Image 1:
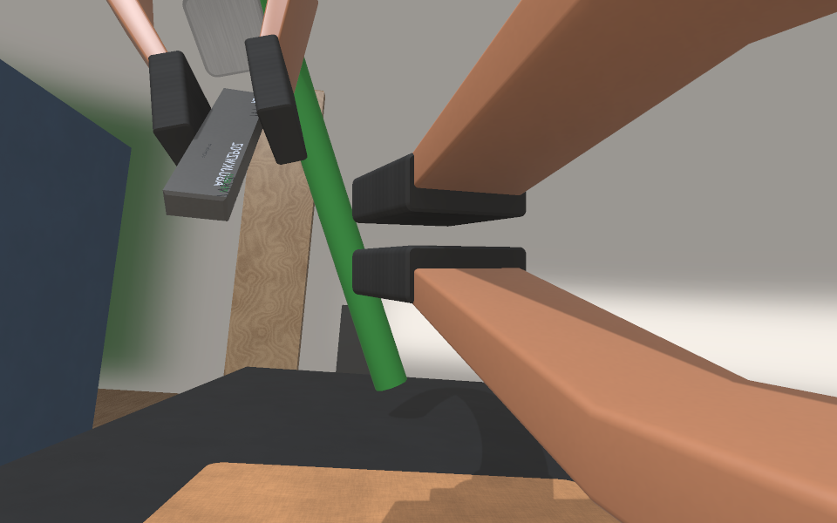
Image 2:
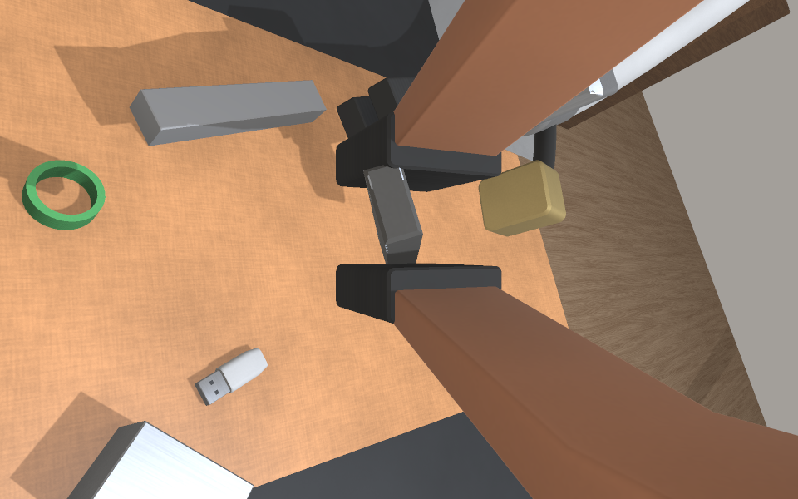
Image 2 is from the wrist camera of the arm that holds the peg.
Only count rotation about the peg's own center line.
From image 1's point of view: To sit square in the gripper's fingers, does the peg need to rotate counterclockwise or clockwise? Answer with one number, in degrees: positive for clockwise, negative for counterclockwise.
-16

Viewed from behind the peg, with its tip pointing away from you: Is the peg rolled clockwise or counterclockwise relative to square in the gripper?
Counterclockwise

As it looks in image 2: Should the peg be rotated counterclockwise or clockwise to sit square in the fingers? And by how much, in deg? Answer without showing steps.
Clockwise, 16°

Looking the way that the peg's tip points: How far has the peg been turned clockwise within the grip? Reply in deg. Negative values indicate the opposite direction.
-16
